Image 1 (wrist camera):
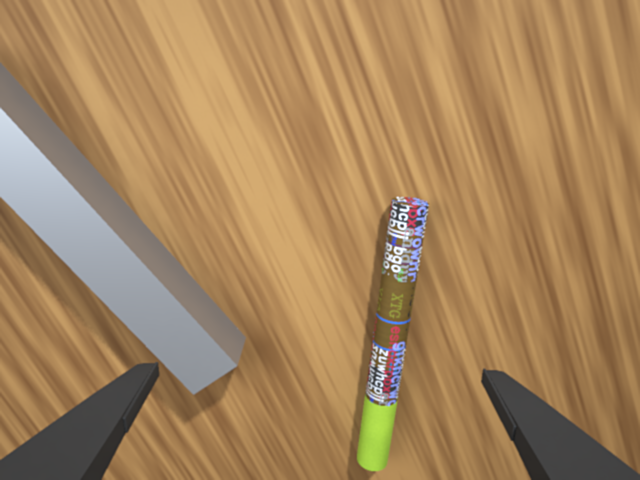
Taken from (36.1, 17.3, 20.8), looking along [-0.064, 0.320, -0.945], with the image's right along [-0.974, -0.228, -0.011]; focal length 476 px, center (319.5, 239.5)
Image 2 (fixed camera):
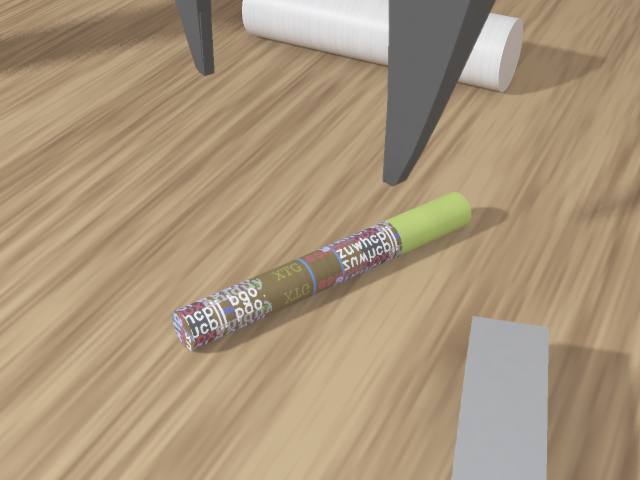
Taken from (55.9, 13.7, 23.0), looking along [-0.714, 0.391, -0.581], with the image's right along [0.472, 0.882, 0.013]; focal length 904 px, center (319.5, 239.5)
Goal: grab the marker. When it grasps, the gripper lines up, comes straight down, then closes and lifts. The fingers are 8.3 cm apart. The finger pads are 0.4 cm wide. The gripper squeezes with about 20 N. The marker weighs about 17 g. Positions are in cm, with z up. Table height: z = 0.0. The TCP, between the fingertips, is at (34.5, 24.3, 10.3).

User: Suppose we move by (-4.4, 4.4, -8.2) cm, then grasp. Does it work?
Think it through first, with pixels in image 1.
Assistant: Open fingertips: (302, 363) and (484, 366)
Their height above the table: 2.1 cm
Way in: clear.
Between the pads: nothing. They close 0.5 cm short of it.
Answer: No.
